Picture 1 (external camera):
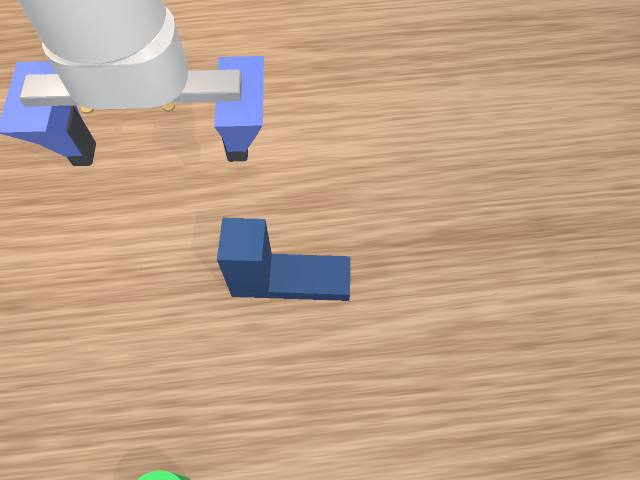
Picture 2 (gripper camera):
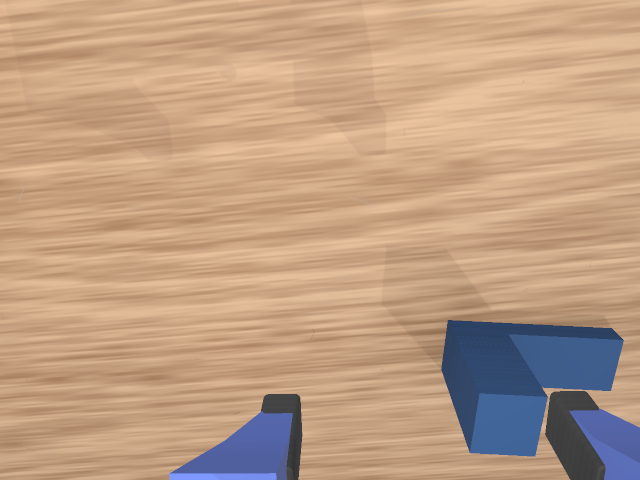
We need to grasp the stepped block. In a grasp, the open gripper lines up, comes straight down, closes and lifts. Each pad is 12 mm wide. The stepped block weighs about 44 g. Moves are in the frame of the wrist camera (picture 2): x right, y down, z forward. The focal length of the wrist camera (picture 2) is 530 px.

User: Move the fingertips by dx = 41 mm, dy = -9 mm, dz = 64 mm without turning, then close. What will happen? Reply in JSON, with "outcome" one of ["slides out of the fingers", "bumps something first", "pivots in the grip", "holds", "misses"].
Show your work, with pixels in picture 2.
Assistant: Open fingertips: (408, 340) and (580, 338)
Their height above the table: 28 mm
Way in: clear.
The fingers overlap it by 28 mm from their tips.
Width at the pads: 23 mm
Once gripped, the pads press on it about 10° from head-on.
Weight: about 44 g
Center of mass: (507, 373), 25 mm horizontally from the middle of where it's gripped
The pads can hold that.
Answer: {"outcome": "holds"}
